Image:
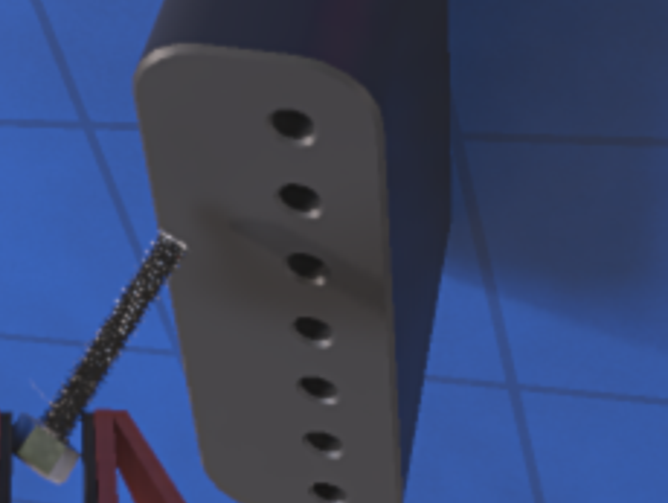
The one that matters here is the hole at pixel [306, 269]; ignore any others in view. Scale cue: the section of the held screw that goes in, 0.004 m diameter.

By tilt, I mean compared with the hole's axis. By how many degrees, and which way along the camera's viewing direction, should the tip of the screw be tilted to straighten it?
32° away from the camera
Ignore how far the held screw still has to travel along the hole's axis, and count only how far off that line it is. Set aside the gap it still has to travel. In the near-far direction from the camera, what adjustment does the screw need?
Move it farther from the camera.
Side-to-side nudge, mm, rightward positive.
13.6 mm
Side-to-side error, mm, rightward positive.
-13.6 mm
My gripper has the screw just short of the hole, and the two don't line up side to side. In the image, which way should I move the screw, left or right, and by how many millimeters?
Right, 13.6 mm
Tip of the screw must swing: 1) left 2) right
1
